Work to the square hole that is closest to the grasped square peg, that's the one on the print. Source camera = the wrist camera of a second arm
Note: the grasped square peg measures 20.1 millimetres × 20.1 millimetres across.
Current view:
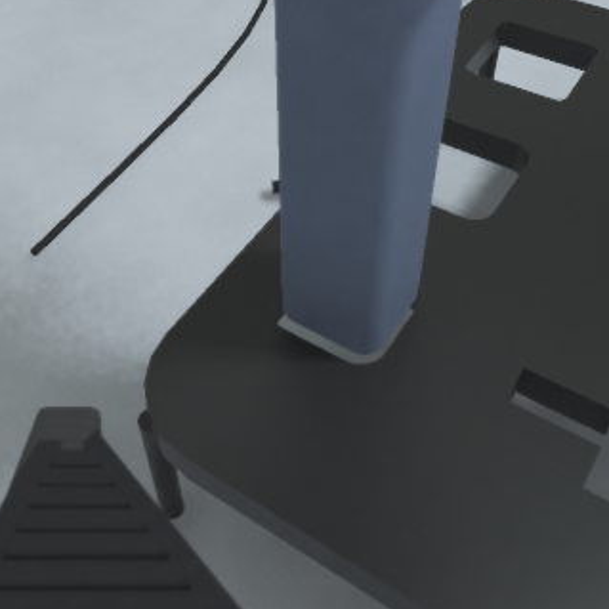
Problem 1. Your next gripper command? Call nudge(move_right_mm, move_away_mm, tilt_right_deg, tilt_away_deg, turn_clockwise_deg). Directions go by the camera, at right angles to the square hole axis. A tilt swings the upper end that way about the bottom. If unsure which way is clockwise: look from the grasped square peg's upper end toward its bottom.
nudge(-0.7, 0.7, 0, 0, 0)

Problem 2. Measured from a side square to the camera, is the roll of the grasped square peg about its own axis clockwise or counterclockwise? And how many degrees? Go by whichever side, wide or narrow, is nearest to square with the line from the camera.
27° clockwise
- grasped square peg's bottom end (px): (350, 299)
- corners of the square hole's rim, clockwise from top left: (325, 239), (430, 287), (370, 373), (261, 316)
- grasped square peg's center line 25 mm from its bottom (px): (356, 202)
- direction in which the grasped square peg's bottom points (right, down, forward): [0.05, 0.69, 0.72]
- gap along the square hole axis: 1.8 mm
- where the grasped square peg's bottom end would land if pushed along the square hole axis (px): (349, 305)
